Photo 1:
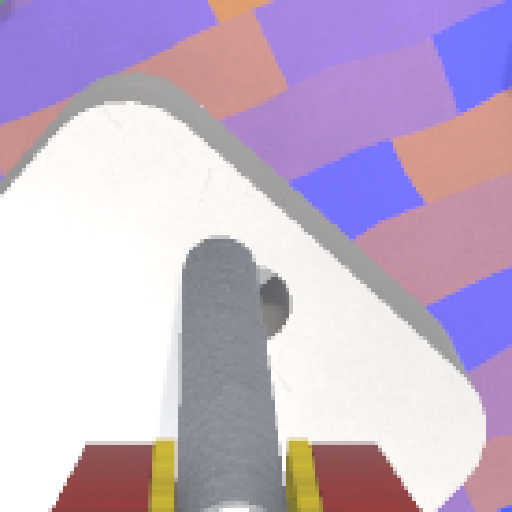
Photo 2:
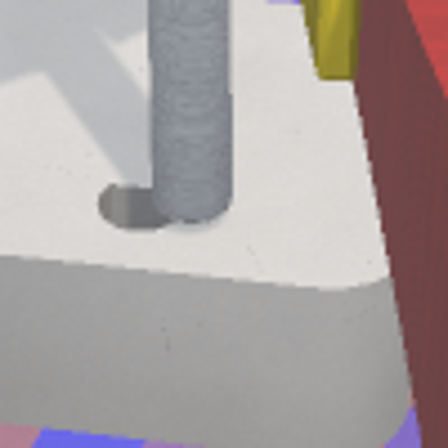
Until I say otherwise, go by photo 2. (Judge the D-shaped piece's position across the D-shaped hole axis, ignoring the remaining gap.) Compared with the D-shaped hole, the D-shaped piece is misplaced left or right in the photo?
Right
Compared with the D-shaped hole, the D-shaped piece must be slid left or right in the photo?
Left
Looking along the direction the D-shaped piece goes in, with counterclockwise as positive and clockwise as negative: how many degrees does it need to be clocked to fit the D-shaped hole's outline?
-16°
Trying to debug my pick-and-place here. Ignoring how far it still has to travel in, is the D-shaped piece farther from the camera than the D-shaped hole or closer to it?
Closer
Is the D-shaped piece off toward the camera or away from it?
toward
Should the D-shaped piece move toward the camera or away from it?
away
